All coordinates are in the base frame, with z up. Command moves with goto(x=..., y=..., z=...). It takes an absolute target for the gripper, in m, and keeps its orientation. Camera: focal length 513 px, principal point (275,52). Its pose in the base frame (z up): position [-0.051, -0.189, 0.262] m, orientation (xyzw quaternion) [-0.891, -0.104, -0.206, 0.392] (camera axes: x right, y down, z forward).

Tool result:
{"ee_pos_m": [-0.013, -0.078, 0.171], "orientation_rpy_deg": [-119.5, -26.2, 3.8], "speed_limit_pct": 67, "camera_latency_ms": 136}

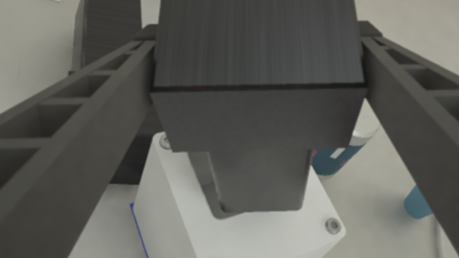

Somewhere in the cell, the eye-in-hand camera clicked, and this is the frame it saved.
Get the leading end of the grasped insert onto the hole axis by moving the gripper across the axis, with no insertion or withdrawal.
goto(x=-0.022, y=-0.076, z=0.170)
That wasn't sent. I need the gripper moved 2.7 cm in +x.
goto(x=0.014, y=-0.078, z=0.171)
